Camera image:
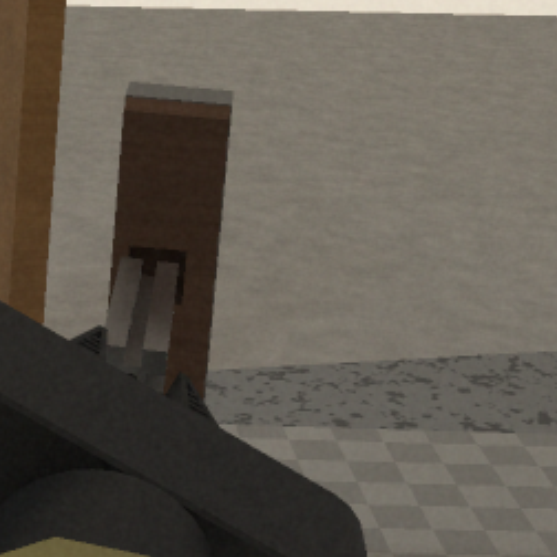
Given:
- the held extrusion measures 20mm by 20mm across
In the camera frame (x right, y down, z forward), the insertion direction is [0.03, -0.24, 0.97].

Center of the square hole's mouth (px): (155, 275)
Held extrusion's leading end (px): (146, 288)
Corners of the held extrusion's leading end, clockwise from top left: (121, 256), (178, 263), (172, 319), (114, 312)
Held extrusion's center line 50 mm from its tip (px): (139, 331)
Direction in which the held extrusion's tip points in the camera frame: [0.02, -0.20, 0.98]

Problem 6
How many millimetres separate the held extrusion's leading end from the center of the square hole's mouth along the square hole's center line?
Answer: Unclear at this size: about 0 to 53 mm. A closer look would settle it.
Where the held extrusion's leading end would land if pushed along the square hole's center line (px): (149, 272)

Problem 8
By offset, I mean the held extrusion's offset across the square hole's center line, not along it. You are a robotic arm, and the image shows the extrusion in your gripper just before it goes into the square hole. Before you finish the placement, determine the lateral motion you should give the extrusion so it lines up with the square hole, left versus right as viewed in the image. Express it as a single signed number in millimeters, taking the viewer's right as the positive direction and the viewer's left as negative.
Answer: +2.4 mm

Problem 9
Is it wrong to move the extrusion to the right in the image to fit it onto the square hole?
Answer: No

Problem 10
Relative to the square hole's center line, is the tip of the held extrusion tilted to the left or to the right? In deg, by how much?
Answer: Left, 0.1°

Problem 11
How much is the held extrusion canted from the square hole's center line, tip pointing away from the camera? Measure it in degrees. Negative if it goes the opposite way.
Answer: +2.2

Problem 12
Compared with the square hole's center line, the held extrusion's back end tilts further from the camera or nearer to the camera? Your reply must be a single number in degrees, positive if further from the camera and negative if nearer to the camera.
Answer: -2.2

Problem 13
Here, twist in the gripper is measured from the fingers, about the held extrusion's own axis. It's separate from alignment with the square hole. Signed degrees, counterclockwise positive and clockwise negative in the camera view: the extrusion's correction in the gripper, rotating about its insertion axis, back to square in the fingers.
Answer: -24.3°

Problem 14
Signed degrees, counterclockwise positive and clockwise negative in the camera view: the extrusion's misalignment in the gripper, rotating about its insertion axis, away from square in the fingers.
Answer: 24.3°
